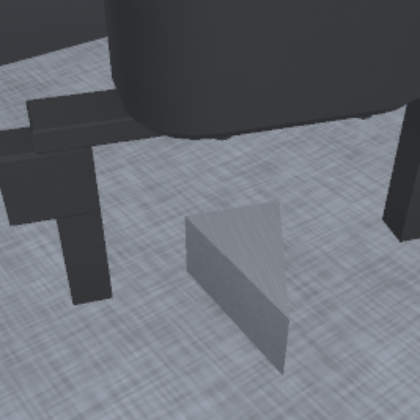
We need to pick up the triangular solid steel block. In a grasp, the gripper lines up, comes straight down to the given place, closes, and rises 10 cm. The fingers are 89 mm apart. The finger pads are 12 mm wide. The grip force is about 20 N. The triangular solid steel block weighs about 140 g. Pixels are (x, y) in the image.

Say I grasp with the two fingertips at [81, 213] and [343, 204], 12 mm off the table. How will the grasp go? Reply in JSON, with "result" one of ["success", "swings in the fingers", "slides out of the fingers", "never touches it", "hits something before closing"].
{"result": "never touches it"}
